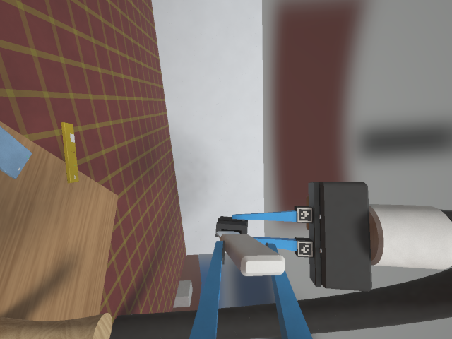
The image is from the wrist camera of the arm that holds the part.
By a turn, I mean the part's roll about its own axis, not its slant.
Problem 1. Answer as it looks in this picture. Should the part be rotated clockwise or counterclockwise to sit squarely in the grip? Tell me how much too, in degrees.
0 degrees
